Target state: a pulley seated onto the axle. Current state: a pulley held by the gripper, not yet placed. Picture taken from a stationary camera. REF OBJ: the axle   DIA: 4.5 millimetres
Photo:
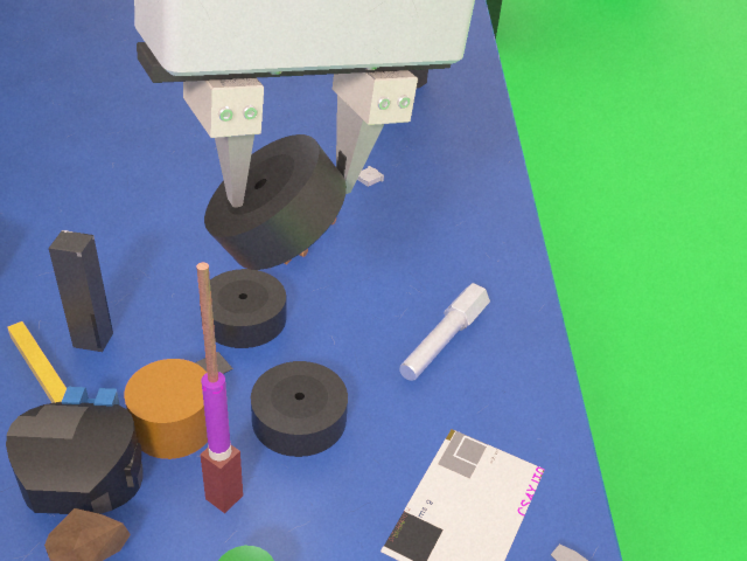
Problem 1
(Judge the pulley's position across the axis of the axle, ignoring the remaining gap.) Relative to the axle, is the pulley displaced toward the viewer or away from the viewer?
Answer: Away from the viewer
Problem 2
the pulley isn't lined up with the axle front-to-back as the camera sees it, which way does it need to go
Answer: forward, toward the camera
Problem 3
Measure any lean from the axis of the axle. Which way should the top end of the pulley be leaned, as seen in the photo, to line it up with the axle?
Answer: Right
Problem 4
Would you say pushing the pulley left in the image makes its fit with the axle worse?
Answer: No
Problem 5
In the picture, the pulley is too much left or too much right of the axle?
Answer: Too much right
